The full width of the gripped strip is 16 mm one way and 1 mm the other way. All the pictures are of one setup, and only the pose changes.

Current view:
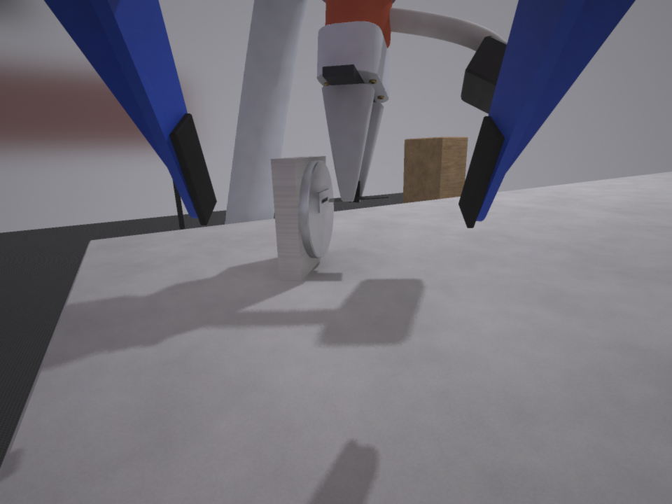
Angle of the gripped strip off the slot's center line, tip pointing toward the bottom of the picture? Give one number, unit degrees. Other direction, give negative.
4
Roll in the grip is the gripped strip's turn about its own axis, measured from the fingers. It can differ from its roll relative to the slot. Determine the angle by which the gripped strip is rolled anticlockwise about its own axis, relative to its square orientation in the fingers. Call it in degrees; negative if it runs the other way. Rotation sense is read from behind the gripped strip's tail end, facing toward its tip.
10
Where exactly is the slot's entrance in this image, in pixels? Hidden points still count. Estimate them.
(324, 200)

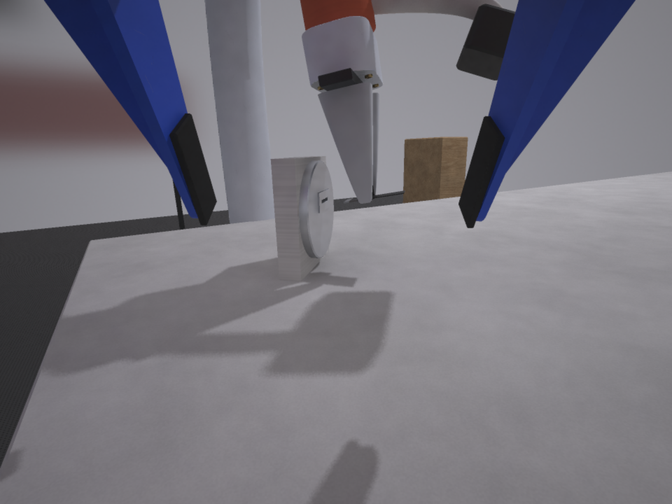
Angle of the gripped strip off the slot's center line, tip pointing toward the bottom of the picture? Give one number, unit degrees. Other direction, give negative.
9
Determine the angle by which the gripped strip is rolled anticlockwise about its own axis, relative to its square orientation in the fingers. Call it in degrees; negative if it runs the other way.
0
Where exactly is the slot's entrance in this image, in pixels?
(324, 200)

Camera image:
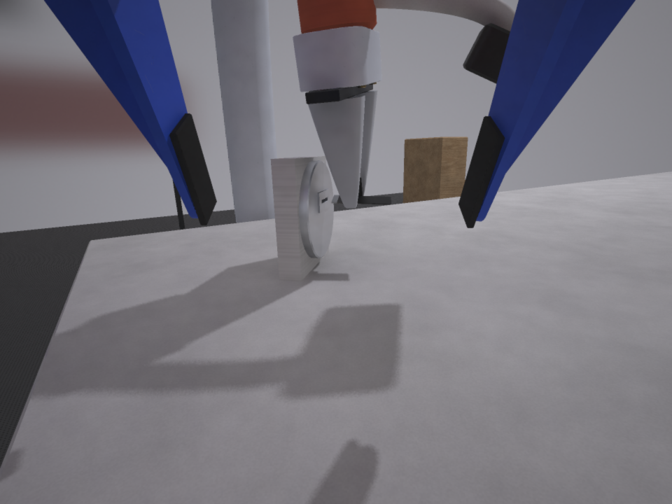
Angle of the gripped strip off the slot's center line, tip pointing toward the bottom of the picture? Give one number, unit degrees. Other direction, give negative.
-1
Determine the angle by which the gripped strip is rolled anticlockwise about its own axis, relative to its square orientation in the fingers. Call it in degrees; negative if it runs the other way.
0
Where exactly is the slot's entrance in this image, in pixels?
(324, 200)

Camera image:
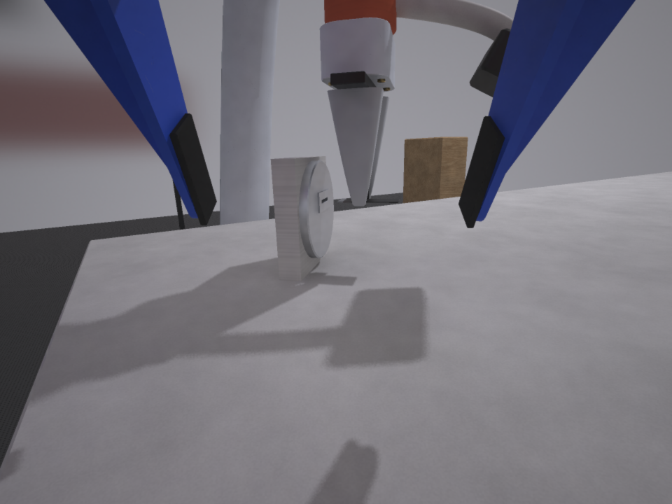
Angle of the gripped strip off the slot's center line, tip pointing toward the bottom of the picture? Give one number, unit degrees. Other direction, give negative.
0
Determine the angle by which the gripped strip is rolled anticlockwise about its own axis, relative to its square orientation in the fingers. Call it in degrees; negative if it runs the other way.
0
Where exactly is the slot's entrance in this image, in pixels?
(324, 200)

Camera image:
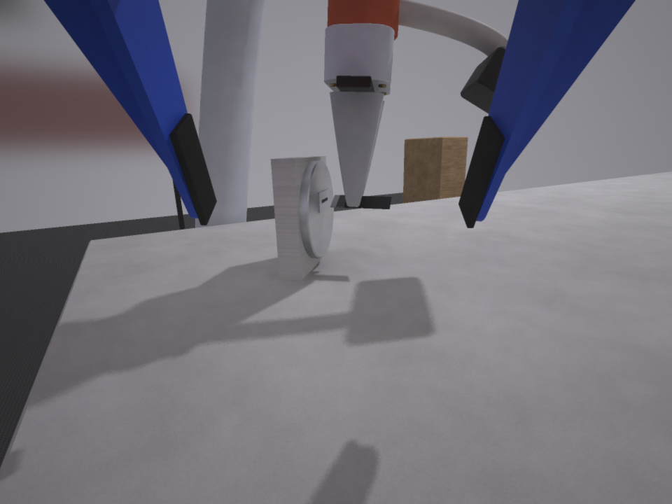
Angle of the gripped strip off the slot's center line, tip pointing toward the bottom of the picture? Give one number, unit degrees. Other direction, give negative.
-2
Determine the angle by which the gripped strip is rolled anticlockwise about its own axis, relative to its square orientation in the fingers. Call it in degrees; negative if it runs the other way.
24
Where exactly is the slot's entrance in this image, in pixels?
(324, 200)

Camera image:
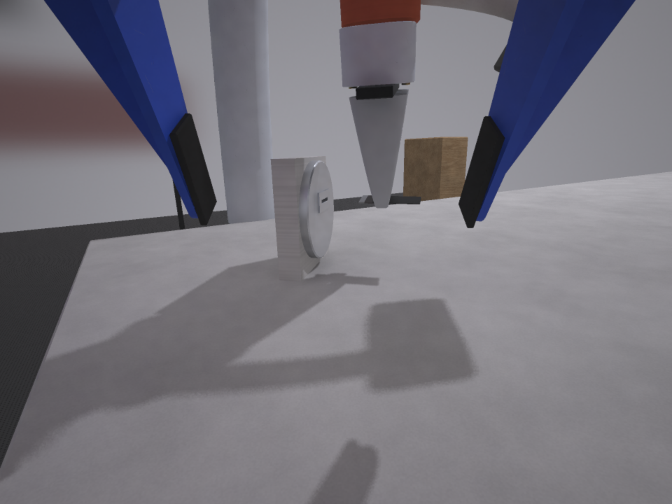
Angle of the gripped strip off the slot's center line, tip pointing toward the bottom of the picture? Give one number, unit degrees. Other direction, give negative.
-1
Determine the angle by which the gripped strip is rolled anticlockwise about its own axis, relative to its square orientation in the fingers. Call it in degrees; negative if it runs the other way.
-1
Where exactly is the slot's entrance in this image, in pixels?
(324, 200)

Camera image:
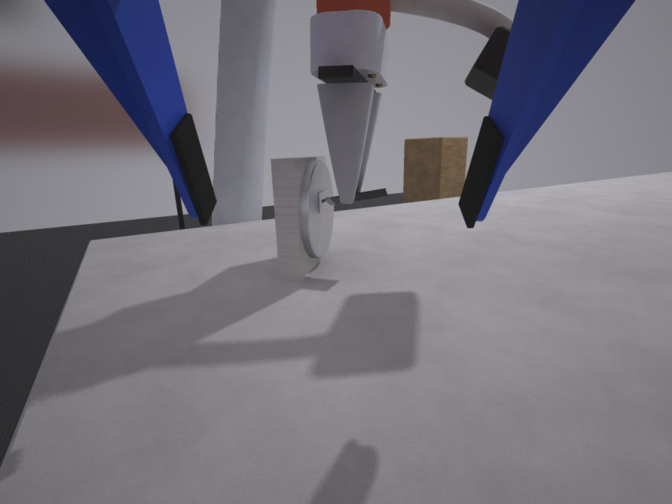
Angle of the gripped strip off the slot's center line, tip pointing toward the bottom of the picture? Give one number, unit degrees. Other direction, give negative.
9
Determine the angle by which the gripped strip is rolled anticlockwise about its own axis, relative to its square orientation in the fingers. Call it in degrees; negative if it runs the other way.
-24
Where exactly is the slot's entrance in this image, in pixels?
(324, 200)

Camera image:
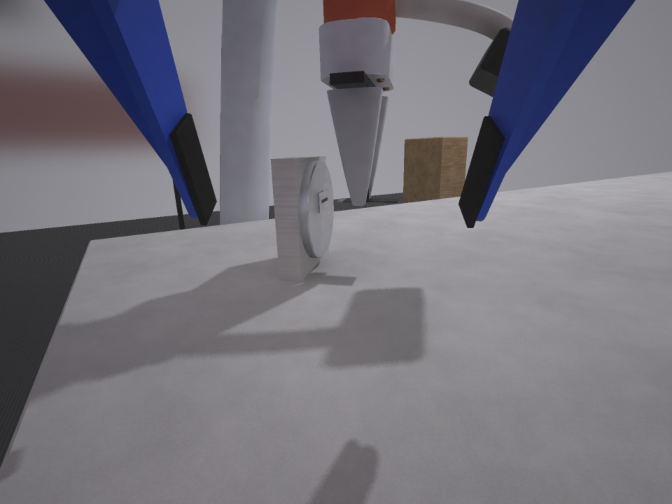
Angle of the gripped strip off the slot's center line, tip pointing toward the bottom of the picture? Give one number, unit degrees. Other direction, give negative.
0
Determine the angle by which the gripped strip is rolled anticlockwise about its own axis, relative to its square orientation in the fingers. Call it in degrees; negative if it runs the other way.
0
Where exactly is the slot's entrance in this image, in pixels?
(324, 200)
